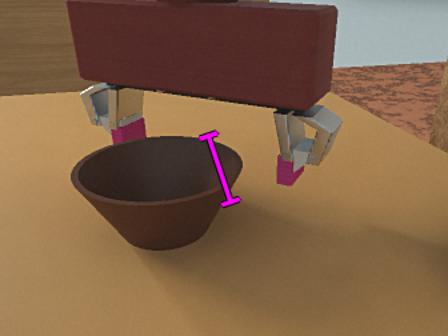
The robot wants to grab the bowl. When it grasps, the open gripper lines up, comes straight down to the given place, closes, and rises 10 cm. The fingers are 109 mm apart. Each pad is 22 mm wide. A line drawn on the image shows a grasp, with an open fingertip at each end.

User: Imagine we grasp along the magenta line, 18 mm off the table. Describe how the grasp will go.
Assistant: A finger hits the bowl on the way in.
